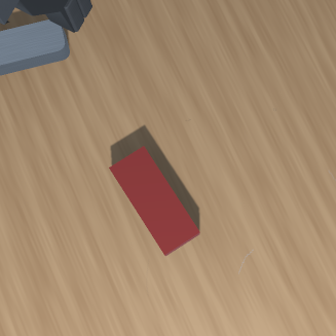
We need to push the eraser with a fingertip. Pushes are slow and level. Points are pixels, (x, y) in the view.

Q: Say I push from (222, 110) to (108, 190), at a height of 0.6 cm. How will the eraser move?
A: It slides, and turns counterclockwise by about 60° (seen from above).

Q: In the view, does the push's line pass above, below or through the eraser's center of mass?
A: Above it

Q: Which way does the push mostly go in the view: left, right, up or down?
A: left
